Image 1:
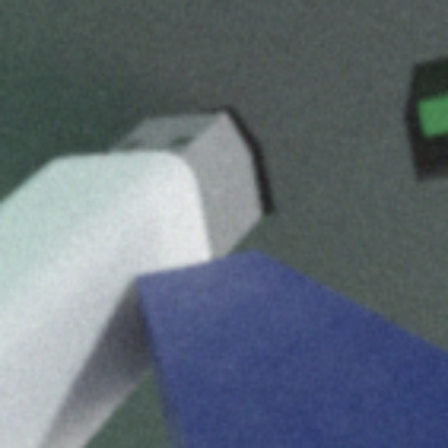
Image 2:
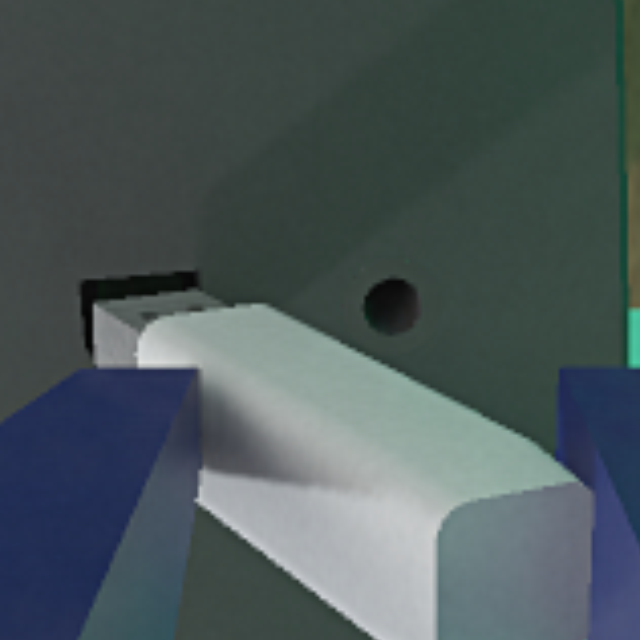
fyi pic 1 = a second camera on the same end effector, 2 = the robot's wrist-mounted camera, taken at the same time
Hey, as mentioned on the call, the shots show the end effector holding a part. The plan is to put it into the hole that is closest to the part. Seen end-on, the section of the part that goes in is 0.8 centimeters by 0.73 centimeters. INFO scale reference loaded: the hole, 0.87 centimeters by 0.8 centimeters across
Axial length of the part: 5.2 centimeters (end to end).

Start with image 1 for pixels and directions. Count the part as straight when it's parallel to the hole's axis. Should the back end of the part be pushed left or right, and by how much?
Right, 18°

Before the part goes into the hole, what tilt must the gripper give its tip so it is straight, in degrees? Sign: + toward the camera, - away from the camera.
-7°

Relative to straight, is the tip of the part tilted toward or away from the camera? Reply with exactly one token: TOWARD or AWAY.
TOWARD

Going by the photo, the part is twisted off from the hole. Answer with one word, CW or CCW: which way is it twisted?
CW

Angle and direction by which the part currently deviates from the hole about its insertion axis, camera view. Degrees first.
3° clockwise

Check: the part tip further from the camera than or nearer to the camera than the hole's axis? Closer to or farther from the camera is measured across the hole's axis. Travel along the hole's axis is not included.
nearer

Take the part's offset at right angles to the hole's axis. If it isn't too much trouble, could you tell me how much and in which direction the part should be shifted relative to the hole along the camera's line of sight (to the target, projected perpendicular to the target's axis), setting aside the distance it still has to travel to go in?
1 mm away from the camera

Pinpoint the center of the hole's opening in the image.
[200, 171]

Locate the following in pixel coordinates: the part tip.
[196, 166]

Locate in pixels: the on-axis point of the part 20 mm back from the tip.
[78, 281]

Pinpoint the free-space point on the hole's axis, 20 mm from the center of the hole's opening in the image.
[188, 266]

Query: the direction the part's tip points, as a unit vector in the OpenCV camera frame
[0.44, -0.41, 0.80]

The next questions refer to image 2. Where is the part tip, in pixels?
[145, 345]

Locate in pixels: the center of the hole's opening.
[143, 329]

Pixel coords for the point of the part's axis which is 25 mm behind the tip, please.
[292, 438]

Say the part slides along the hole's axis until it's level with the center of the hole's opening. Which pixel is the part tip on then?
[145, 339]

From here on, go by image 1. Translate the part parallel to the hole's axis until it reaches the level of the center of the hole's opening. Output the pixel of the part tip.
[197, 160]

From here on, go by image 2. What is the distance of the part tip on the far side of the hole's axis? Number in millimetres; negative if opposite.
1

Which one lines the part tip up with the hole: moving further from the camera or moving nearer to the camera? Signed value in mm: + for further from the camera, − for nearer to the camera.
-1
